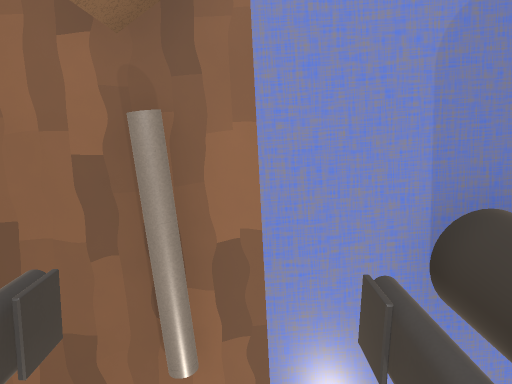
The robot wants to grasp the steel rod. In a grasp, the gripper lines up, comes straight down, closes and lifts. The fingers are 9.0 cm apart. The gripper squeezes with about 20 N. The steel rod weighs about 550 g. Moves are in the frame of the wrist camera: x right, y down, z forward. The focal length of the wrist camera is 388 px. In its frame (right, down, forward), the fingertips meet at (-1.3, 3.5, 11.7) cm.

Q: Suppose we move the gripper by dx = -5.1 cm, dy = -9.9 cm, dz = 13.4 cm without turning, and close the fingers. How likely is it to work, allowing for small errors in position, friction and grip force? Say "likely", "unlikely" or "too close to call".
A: unlikely

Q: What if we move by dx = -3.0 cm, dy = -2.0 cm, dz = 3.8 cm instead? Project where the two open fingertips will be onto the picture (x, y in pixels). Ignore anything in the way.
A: (33, 225) and (260, 230)

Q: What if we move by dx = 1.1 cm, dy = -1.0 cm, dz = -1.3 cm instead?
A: (76, 281) and (413, 287)

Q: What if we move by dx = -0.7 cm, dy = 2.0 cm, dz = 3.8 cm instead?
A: (91, 327) and (316, 330)

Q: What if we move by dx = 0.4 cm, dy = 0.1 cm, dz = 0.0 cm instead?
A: (73, 306) and (371, 311)

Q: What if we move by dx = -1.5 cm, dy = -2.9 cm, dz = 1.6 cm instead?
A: (40, 205) and (304, 211)

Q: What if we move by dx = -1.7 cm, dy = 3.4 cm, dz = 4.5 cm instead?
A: (75, 353) and (290, 356)

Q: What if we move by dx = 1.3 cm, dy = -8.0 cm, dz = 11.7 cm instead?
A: (181, 114) and (330, 118)
